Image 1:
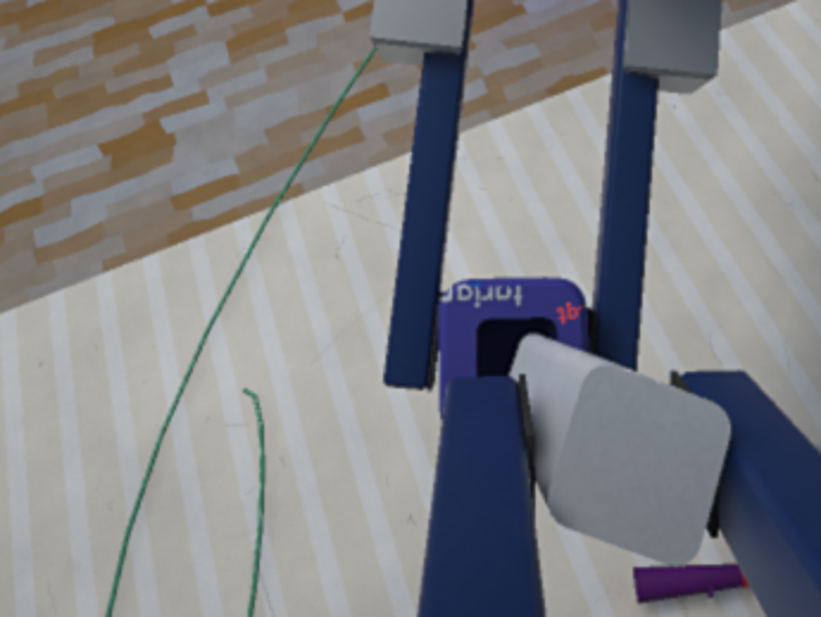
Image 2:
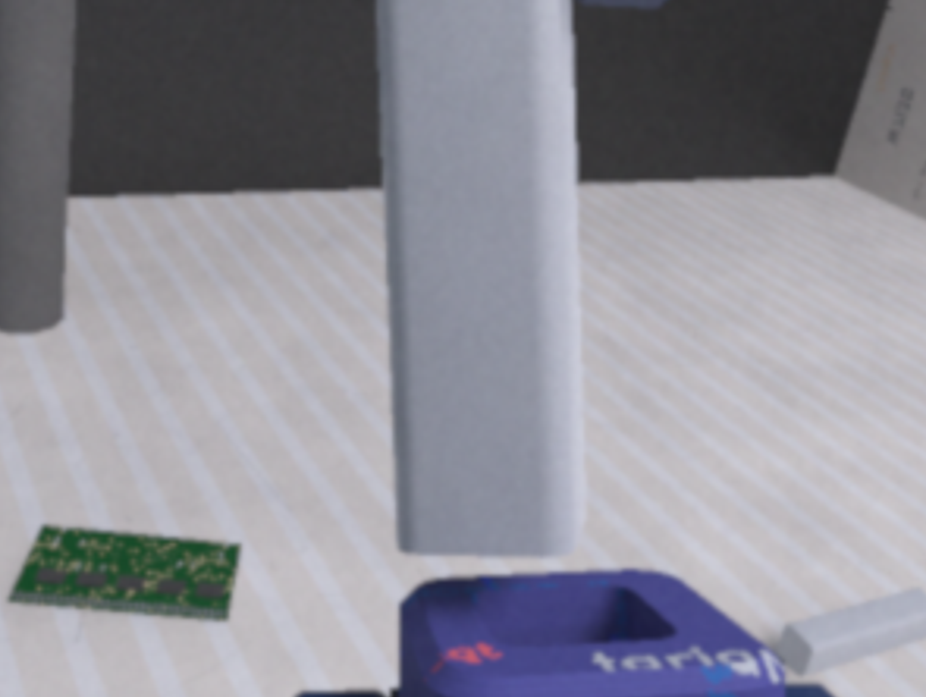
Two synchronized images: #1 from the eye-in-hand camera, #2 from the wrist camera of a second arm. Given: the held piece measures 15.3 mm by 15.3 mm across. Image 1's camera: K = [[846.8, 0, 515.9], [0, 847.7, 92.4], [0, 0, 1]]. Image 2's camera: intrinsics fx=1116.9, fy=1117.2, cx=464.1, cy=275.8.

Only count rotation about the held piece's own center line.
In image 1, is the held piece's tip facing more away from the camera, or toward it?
Away
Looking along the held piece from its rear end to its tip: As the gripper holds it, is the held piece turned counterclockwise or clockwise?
Clockwise
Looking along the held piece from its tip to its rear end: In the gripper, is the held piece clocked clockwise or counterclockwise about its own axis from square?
Counterclockwise
